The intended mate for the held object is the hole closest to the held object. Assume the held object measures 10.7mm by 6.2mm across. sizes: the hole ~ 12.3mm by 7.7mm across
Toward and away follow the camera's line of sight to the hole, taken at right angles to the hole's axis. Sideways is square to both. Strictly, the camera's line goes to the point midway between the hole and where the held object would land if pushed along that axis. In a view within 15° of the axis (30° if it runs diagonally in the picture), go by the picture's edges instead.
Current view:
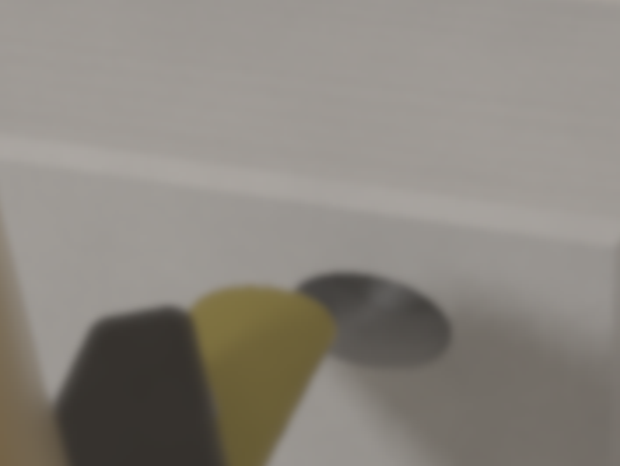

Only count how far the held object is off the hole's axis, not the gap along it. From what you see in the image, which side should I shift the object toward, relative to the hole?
The right
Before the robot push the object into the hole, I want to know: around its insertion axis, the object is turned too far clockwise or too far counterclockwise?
Too far counterclockwise
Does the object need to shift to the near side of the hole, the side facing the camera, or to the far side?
far
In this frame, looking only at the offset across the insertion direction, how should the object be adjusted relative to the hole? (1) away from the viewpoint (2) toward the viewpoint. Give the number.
1
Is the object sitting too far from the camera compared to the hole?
No
